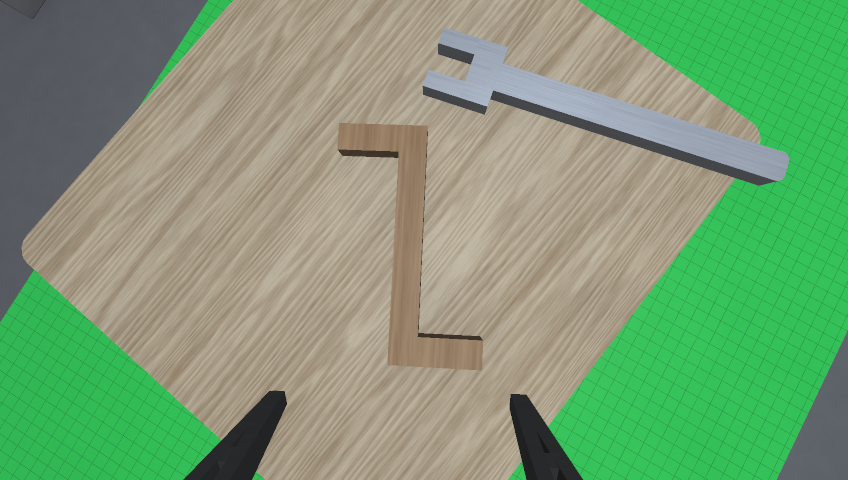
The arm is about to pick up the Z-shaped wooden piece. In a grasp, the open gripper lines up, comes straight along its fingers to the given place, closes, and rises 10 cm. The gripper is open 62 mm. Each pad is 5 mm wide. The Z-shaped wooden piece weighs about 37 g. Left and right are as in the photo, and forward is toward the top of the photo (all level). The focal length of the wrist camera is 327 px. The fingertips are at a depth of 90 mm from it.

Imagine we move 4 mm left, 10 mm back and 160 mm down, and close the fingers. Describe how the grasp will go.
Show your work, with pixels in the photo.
Open fingertips: [374, 328] and [455, 328]
Their height above the table: -23 mm
Way in: a finger hits the Z-shaped wooden piece at [466, 369].
Answer: A finger hits the Z-shaped wooden piece on the way in.

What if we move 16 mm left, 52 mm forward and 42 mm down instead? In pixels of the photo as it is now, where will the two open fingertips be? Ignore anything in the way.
[298, 228] and [446, 228]

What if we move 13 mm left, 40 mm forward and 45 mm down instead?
[305, 257] and [451, 258]
